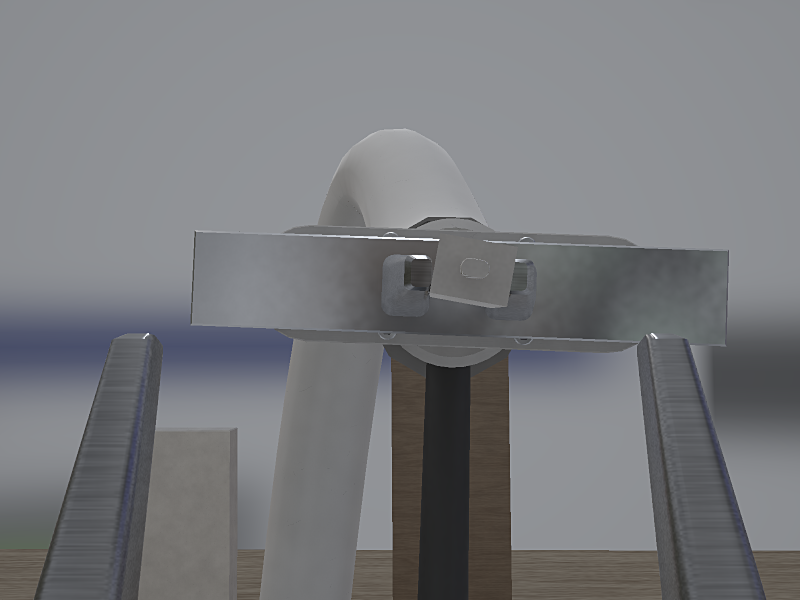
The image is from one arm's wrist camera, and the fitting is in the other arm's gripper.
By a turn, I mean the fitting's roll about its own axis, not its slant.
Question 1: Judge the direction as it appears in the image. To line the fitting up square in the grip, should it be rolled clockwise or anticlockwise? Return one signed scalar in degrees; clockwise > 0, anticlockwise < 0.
-8

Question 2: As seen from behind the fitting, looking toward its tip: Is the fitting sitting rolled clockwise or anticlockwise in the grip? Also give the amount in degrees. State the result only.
8 deg anticlockwise
